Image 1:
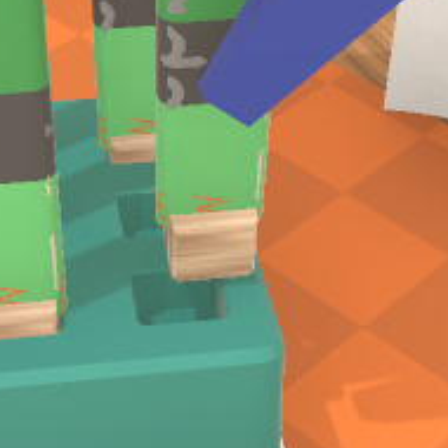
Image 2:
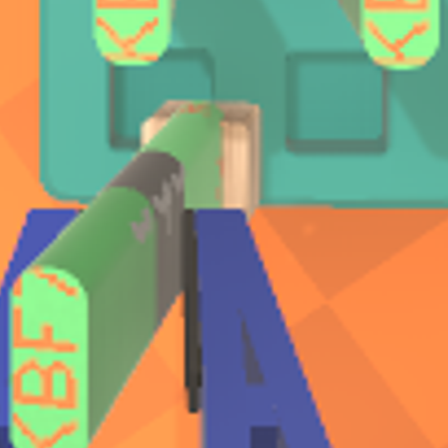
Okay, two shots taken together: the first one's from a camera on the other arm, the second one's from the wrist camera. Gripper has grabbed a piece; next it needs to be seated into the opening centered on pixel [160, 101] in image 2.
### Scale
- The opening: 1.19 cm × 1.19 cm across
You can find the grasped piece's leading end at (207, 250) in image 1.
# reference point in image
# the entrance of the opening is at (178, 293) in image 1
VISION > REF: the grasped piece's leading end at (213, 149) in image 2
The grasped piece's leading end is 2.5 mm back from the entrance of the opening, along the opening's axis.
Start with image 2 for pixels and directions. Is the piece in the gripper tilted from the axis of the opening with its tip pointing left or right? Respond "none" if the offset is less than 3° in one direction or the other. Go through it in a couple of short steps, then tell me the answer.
Tip at (213, 149)
50 mm back along its center line: (93, 308)
If it were straight, that would be at (212, 315)
The difference has a component of 118.9 px left
At about 12.64 px/mm, that's 118.9 / 12.64 = 9.4 mm
Its tail end leans asin(9.4 / 50) = 11° that way, so its tip points right
So: Right
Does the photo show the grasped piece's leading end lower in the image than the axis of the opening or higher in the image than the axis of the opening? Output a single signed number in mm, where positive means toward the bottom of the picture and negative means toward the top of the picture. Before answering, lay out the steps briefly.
Tip at (213, 149), opening at (160, 101)
Gap along the axis ≈ 2.5 mm
Pushed straight in, it lands at (213, 144)
Its miss has a component of 41.8 px toward the bottom of the picture
Scale that way ≈ 8.5 px/mm
Offset = 41.8 / 8.5 = 4.9 mm
So: 4.9
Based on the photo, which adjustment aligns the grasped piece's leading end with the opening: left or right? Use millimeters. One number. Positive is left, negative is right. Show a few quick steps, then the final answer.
Tip at (213, 149), opening at (160, 101)
Gap along the axis ≈ 2.5 mm
Pushed straight in, it lands at (213, 144)
Its miss has a component of 52.9 px right
Scale that way ≈ 8.57 px/mm
Offset = 52.9 / 8.57 = 6.2 mm
So: 6.2
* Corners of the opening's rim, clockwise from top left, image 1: (130, 272), (215, 264), (228, 316), (139, 324)
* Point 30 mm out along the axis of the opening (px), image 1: (175, 99)
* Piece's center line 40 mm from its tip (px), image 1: (216, 13)
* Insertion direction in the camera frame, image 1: [0.01, 0.81, 0.58]
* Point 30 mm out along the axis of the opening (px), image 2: (147, 172)
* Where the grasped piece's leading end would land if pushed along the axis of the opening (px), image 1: (207, 264)
